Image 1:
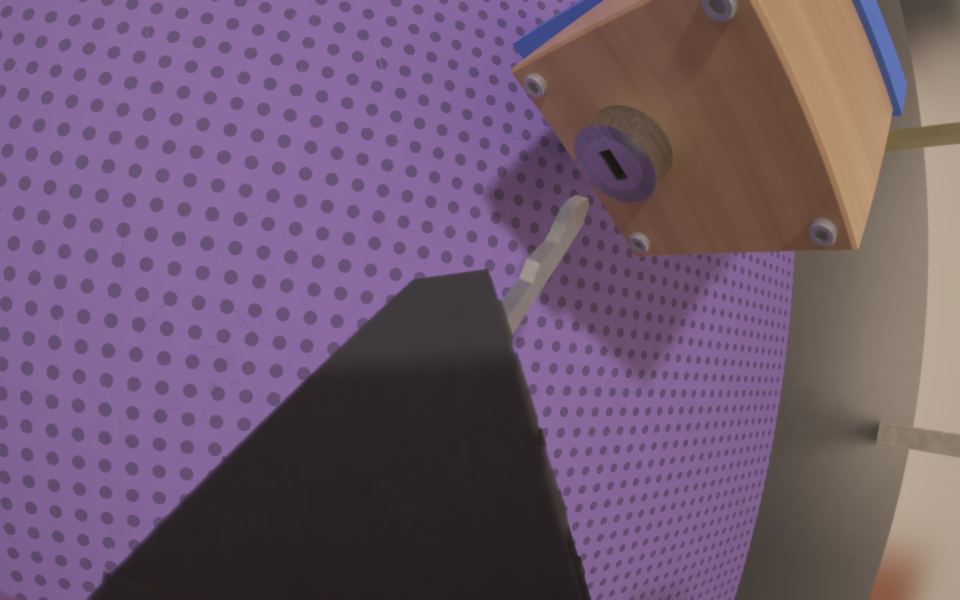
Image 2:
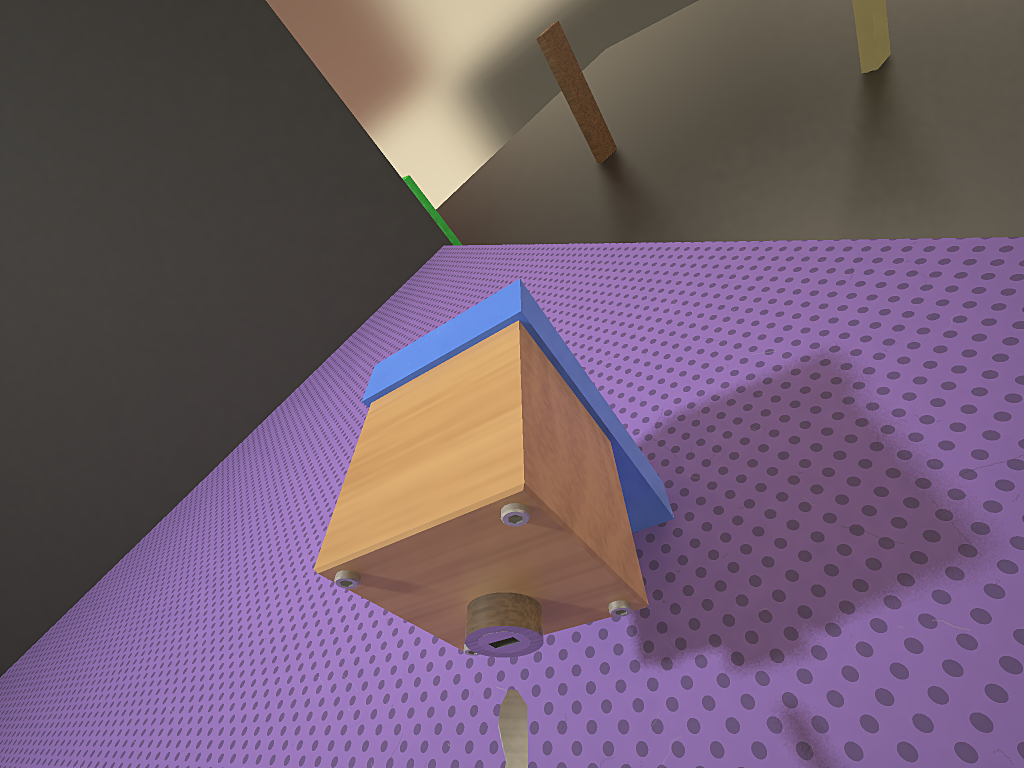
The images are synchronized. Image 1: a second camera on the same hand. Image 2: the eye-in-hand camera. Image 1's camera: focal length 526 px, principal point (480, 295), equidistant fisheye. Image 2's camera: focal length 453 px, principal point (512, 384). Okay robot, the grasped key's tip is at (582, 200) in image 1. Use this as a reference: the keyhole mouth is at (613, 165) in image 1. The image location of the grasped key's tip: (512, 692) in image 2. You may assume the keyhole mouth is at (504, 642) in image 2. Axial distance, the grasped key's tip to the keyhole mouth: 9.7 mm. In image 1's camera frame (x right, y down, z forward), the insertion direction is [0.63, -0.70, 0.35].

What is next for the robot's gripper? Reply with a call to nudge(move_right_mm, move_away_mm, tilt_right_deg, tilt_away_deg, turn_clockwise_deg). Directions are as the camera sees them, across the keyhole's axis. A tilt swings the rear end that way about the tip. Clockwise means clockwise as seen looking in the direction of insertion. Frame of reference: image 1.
nudge(0.0, -2.3, -6, 5, -33)
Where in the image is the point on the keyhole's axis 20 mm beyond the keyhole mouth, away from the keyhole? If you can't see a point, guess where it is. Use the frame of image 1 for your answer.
(556, 230)
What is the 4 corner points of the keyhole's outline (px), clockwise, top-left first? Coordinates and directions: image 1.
(598, 152), (609, 149), (628, 178), (616, 180)
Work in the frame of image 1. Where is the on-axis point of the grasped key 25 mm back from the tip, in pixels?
(517, 298)
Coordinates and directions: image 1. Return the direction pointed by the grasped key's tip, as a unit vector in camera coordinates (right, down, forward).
[0.52, -0.73, 0.43]
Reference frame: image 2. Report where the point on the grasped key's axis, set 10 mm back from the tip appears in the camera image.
(511, 747)
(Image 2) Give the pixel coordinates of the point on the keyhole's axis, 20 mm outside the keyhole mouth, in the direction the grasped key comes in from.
(503, 750)
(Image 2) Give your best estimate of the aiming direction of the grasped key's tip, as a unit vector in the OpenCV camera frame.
[0.01, -0.53, 0.85]
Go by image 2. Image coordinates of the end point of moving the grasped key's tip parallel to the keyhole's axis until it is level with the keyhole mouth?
(512, 644)
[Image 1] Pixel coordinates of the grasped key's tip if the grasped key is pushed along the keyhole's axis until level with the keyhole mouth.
(608, 170)
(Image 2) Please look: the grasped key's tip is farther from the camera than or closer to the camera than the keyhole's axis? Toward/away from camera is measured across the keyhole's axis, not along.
Farther
